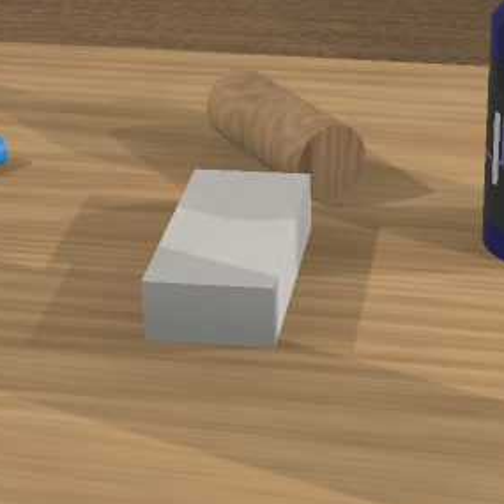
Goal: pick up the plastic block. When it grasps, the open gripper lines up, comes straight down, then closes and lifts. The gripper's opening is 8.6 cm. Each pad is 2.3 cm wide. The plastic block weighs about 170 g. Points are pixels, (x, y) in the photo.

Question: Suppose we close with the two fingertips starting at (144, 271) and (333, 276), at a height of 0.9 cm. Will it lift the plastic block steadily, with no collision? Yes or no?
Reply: Yes
